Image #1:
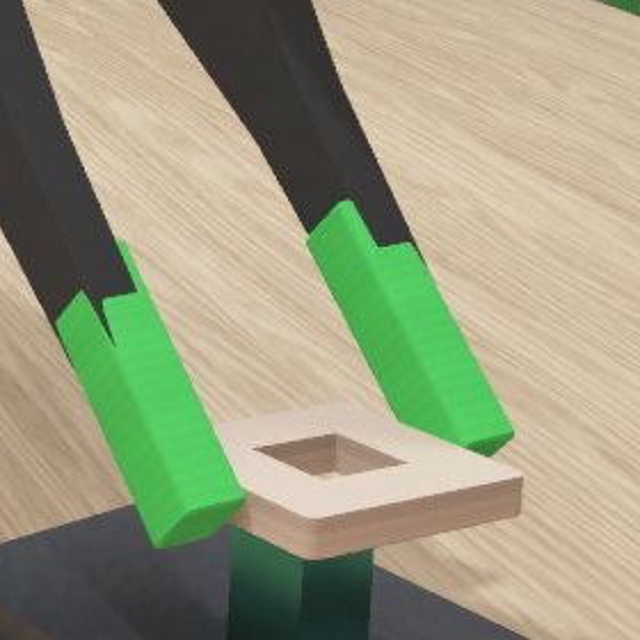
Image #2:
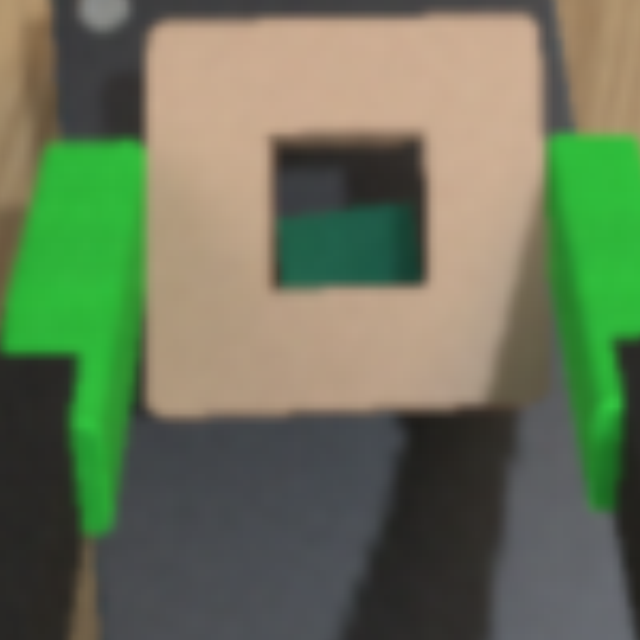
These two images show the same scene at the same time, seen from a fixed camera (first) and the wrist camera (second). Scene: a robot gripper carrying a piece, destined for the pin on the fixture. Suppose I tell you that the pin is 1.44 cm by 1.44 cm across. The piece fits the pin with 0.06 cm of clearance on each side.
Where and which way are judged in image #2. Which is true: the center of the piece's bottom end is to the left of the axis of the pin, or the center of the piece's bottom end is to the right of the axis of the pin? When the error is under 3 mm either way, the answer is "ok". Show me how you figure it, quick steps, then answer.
Bottom at (350, 219), pin at (352, 277)
Gap along the axis ≈ 6.3 mm
Pushed straight on, it lands at (351, 232)
Its miss has a component of 2.3 px to the left
Scale that way ≈ 9.62 px/mm
Offset = 2.3 / 9.62 = 0.2 mm
So: ok

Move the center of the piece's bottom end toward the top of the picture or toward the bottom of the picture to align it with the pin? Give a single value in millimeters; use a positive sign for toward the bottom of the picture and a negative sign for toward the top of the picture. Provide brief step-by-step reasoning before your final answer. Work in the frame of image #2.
Bottom at (350, 219), pin at (352, 277)
Gap along the axis ≈ 6.3 mm
Pushed straight on, it lands at (351, 232)
Its miss has a component of 44.9 px toward the top of the picture
Scale that way ≈ 9.37 px/mm
Offset = 44.9 / 9.37 = 4.8 mm
So: 4.8

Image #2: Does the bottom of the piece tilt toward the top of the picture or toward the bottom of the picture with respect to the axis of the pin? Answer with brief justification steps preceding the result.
Bottom at (350, 219)
10 mm back along its center line: (346, 202)
If it were straight, that would be at (349, 196)
The difference has a component of 6.4 px toward the bottom of the picture
At about 10.1 px/mm, that's 6.4 / 10.1 = 0.6 mm
Its tail end leans asin(0.6 / 10) = 3° that way, so its bottom points toward the top of the picture
So: up

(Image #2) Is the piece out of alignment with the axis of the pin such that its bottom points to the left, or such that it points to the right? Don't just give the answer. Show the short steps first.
Bottom at (350, 219)
10 mm back along its center line: (346, 202)
If it were straight, that would be at (349, 196)
The difference has a component of 3.3 px to the left
At about 10.46 px/mm, that's 3.3 / 10.46 = 0.3 mm
Its tail end leans asin(0.3 / 10) = 2° that way, so its bottom points to the right
So: right

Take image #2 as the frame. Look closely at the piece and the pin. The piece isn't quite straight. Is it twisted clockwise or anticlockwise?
clockwise

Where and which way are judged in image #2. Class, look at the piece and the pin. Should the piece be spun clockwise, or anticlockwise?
anticlockwise

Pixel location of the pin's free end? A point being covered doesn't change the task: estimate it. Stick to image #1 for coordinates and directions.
(303, 524)

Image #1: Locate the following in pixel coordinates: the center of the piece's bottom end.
(327, 496)

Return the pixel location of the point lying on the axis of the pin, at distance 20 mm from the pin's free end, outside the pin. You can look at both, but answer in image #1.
(311, 394)

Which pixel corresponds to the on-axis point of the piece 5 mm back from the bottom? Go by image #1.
(329, 462)

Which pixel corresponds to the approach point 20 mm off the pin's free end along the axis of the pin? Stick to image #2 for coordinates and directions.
(350, 236)

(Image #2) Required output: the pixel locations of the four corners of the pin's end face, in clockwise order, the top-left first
(275, 219), (412, 202), (429, 336), (289, 355)

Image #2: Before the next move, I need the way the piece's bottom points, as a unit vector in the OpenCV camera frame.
[-0.08, 0.21, 0.97]

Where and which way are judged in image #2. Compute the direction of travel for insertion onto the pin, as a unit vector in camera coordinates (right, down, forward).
[-0.11, 0.27, 0.96]

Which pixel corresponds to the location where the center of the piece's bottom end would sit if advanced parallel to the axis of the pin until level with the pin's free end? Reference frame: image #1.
(325, 537)
